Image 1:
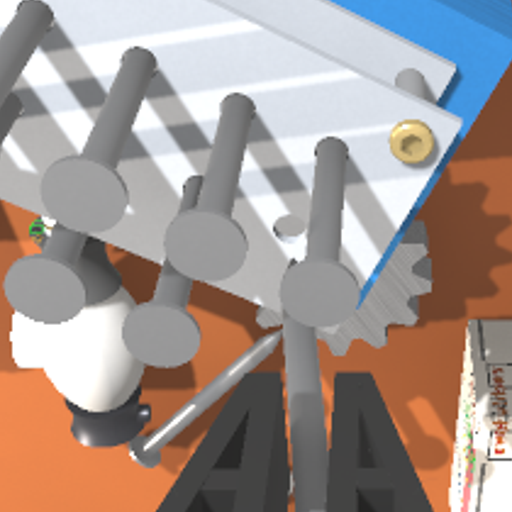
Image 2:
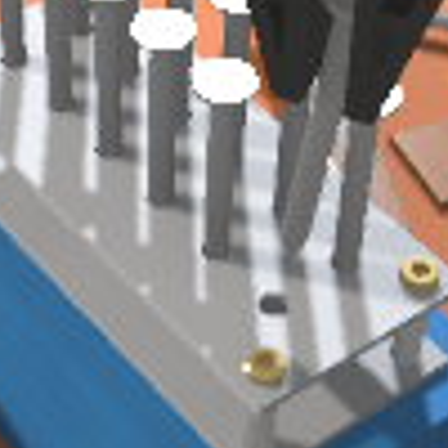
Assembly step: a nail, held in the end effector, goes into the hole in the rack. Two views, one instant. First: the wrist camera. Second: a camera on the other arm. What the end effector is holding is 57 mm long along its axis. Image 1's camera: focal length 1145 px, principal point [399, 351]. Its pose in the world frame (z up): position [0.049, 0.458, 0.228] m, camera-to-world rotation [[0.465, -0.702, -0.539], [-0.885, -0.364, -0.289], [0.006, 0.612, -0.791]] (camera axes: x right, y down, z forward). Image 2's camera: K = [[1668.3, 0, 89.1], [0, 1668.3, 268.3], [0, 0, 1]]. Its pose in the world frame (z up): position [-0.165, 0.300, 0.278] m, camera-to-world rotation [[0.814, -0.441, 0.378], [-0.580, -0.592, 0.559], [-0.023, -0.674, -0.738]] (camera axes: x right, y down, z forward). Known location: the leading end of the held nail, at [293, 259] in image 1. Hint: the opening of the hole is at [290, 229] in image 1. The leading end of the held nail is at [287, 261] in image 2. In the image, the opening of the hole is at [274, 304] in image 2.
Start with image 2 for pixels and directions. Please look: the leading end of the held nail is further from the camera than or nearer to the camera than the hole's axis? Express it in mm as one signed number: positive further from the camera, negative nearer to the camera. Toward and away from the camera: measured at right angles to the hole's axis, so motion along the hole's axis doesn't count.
0
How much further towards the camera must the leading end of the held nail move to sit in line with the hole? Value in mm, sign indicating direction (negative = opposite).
0
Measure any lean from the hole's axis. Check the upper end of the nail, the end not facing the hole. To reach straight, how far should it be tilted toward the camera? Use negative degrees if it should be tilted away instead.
-3.4°
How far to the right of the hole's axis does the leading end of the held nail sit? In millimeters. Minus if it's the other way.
1
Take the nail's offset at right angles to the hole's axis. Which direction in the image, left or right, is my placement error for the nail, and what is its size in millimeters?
Right, 1 mm
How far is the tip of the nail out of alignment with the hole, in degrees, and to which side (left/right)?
5.8 degrees, left
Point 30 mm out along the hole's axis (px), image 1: [274, 346]
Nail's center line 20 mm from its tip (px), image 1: [300, 342]
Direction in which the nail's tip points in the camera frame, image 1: [-0.12, -0.63, 0.77]
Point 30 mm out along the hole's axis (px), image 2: [286, 170]
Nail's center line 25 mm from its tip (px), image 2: [315, 153]
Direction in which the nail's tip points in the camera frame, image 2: [-0.07, 0.62, 0.78]
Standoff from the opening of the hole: 10 mm
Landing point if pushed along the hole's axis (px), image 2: [283, 303]
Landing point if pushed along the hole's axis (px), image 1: [297, 224]
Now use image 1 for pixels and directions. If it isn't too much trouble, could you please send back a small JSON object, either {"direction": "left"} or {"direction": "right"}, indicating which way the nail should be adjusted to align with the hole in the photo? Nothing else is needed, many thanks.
{"direction": "left"}
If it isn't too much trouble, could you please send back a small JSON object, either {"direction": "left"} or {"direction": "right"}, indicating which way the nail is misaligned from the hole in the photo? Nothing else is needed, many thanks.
{"direction": "right"}
